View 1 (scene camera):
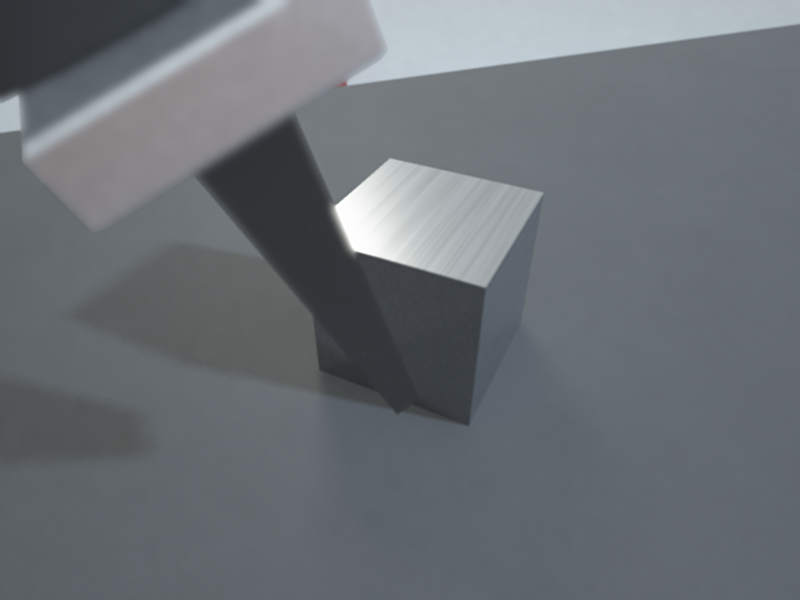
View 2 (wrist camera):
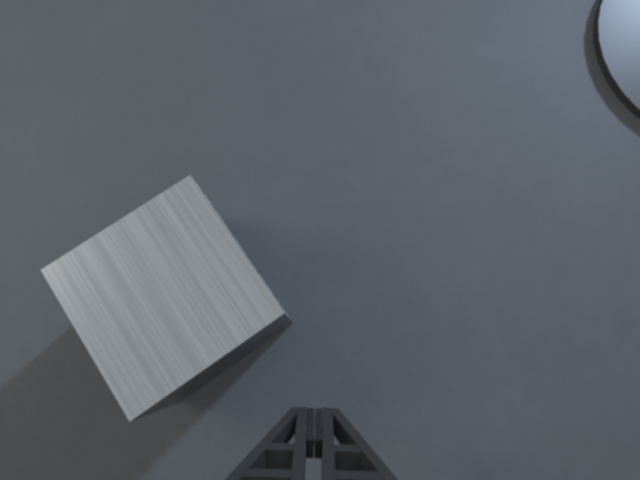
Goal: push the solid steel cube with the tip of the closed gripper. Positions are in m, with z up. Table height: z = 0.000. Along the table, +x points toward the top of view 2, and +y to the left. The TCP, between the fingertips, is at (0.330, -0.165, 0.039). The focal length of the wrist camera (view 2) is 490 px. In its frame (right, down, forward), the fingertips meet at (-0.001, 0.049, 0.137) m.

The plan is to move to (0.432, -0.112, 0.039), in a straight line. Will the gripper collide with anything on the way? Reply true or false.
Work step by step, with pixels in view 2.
Path of the gripper's tip: (314, 416) to (152, 83)
Height above the table: 0.039 m to 0.039 m
After 0.022 m, a finger hits the solid steel cube at (257, 334).
Answer: true

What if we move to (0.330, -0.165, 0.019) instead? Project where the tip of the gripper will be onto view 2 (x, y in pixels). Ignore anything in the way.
(315, 408)

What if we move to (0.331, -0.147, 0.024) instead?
(255, 407)

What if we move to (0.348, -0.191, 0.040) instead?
(404, 349)

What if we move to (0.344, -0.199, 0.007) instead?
(411, 363)

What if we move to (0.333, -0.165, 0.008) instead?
(315, 394)

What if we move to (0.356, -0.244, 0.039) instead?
(585, 322)
